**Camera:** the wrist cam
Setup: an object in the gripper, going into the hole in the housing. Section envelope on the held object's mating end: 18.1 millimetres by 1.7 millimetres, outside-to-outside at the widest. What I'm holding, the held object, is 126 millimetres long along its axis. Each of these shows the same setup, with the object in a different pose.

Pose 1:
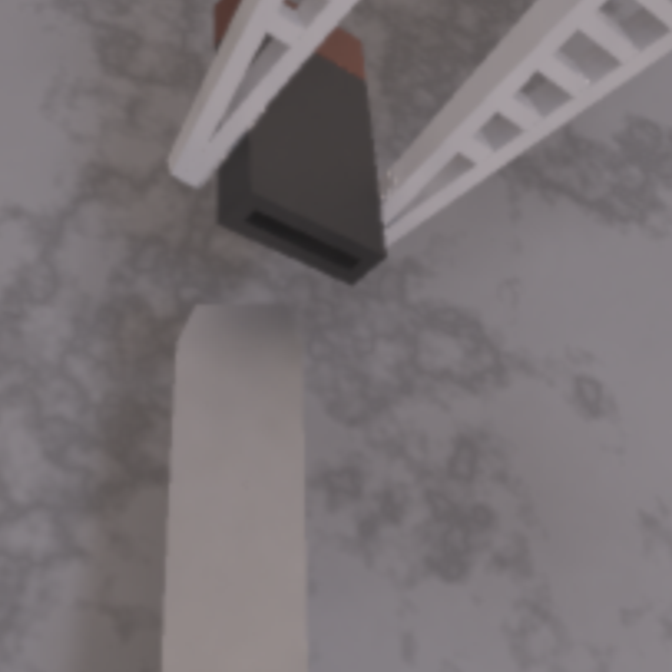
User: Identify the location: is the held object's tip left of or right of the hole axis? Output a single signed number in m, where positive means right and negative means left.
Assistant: -0.010
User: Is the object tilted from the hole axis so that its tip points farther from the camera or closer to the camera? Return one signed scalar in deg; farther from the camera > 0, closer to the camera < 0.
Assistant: 2
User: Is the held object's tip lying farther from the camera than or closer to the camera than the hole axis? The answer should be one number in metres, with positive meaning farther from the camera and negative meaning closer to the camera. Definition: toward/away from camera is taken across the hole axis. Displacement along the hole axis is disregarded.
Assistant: 0.011
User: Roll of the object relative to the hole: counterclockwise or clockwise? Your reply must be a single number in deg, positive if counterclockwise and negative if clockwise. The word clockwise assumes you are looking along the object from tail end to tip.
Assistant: 37
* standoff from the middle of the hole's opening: 0.003 m

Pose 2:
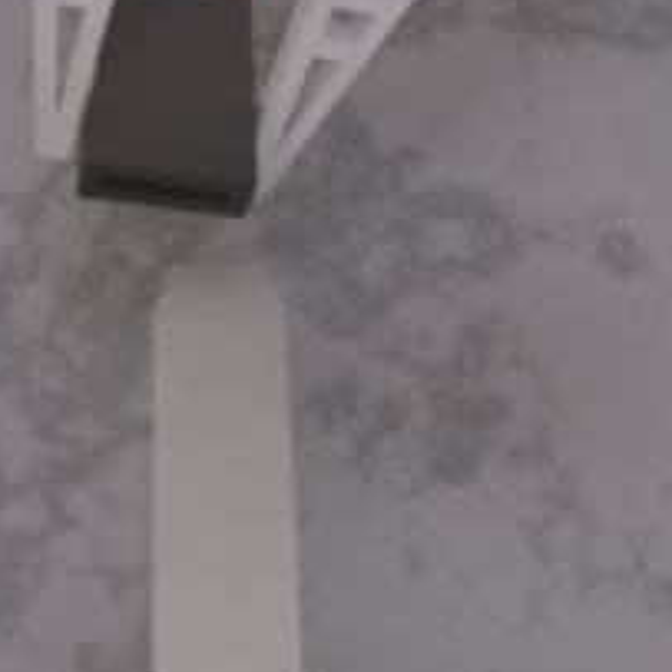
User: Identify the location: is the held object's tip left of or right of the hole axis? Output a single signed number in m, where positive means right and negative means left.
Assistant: 0.007
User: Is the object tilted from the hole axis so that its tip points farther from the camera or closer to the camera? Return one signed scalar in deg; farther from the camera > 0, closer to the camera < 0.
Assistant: 0
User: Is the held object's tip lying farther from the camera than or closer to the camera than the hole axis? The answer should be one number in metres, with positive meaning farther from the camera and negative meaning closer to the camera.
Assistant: 0.008
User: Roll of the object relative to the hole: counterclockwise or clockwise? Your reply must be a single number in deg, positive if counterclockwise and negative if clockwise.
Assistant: 11
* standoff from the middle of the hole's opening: 0.008 m

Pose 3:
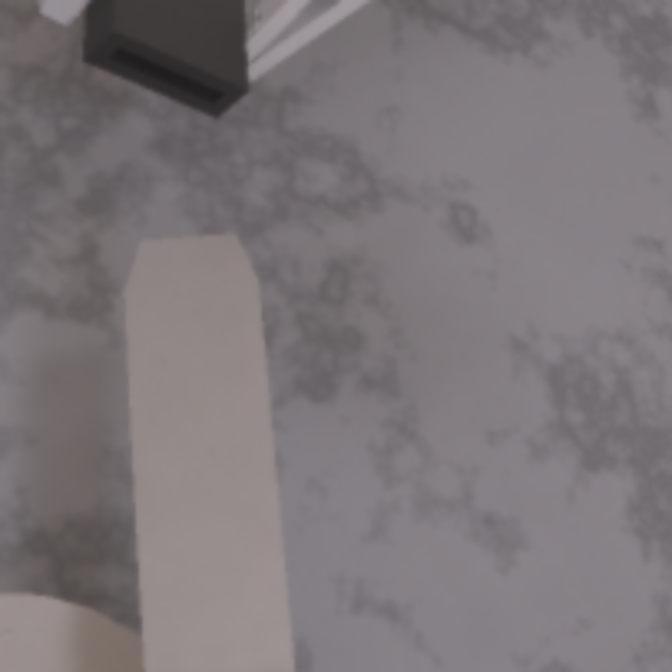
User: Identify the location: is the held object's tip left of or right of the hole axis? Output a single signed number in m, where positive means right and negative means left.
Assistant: 0.002
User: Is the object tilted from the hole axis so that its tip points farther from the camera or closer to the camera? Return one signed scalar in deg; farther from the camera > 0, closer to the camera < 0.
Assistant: -3
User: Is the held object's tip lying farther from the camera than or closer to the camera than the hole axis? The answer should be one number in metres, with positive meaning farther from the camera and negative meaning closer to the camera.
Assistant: 0.002
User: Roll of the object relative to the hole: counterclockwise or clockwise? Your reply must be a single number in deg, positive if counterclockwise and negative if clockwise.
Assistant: 39
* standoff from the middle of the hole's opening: 0.028 m

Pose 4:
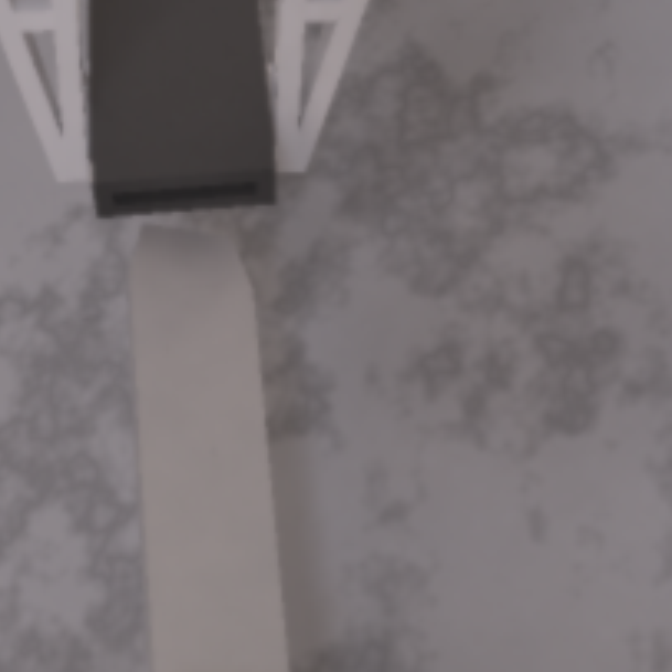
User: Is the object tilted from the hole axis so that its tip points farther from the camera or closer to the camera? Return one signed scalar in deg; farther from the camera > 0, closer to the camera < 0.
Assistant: -4
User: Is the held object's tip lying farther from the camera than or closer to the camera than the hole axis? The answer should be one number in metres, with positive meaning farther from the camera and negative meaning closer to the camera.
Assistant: 0.006
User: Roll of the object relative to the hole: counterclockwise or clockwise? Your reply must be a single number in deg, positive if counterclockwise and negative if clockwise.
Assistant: -28
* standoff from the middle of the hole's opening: 0.002 m
